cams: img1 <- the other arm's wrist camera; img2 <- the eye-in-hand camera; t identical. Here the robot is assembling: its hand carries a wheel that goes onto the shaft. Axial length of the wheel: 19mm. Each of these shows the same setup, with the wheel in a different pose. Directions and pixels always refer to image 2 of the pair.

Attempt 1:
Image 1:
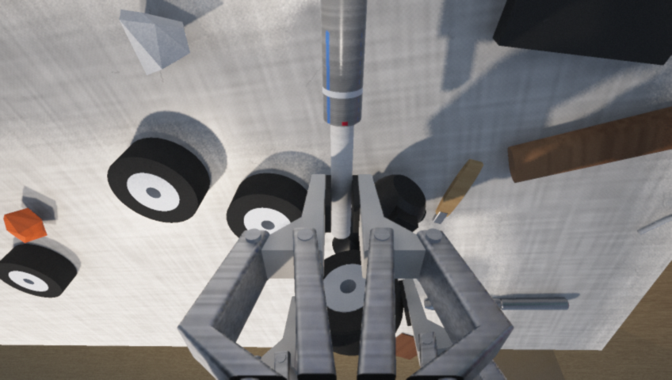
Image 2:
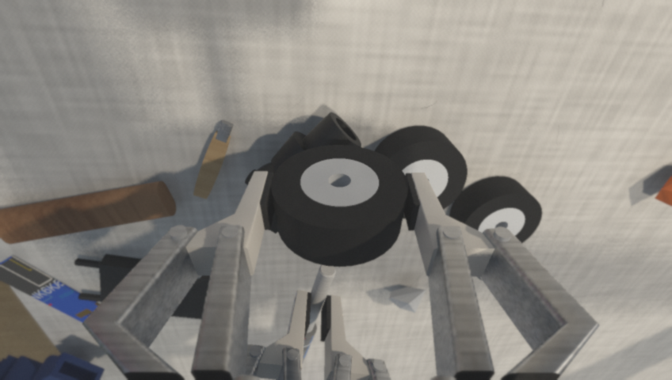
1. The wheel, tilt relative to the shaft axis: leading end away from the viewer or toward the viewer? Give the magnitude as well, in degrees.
4° away
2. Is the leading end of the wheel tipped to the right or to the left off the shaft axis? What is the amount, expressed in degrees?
13° right
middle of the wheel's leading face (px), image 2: [338, 218]
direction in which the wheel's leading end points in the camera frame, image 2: [-0.01, 0.78, 0.63]
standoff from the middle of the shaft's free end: 35 mm

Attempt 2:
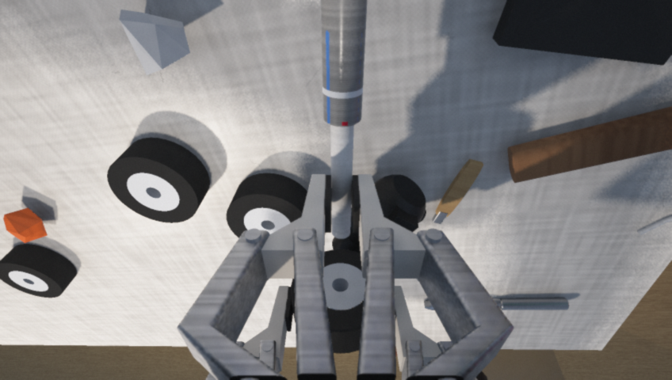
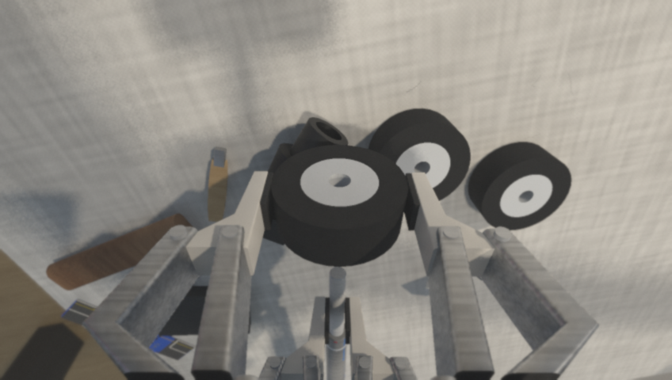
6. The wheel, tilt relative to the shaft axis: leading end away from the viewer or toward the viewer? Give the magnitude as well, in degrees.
0°
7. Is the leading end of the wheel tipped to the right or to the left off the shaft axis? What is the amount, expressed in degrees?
0°
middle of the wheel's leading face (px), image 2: [338, 218]
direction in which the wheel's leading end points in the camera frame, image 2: [-0.01, 0.78, 0.63]
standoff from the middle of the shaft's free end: 35 mm
